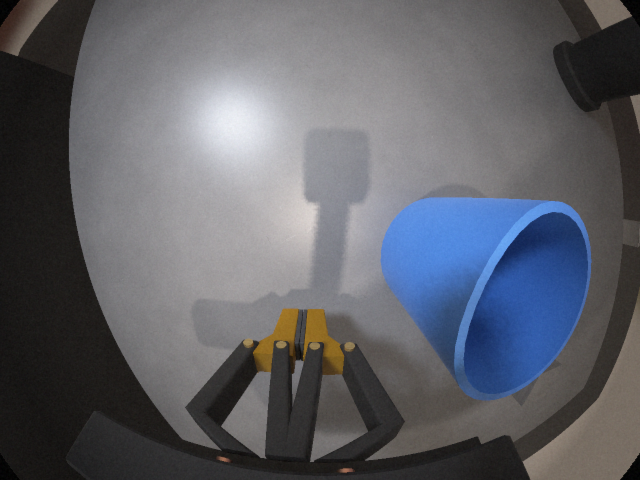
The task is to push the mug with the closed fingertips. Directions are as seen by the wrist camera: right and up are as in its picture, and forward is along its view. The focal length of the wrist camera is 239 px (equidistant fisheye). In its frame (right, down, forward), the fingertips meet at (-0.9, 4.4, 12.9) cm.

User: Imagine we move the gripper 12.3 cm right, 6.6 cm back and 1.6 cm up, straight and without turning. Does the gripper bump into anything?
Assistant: Yes.

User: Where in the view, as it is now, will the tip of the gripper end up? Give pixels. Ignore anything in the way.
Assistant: (570, 301)

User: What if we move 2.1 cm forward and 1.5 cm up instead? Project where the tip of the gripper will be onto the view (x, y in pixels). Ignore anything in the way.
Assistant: (305, 285)

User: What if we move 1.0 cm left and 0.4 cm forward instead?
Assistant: (286, 315)

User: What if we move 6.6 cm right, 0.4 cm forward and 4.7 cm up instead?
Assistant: (417, 235)
